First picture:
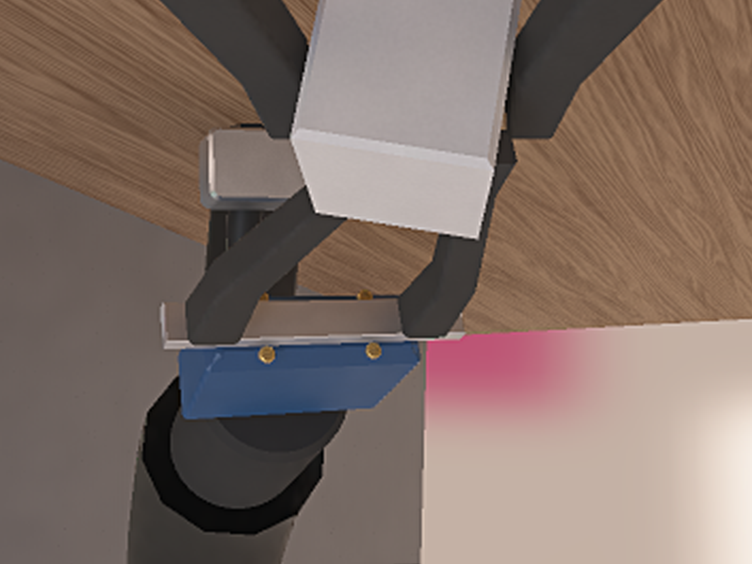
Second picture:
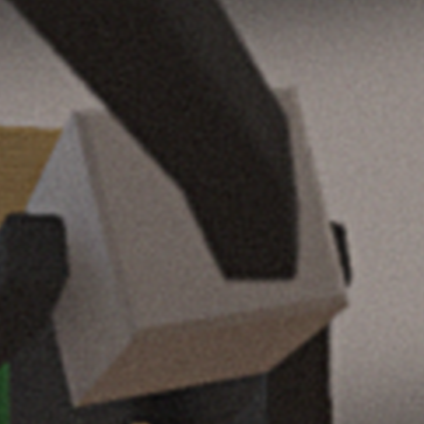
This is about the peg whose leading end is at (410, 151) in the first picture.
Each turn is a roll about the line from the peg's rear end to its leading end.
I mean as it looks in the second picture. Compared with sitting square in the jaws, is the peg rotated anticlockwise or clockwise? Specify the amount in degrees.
anticlockwise, 10 deg
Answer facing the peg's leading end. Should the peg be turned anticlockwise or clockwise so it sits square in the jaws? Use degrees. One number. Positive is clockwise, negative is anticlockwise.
+10
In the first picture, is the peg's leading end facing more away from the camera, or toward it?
away
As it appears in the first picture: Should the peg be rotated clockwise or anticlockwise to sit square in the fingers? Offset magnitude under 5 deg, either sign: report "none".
anticlockwise
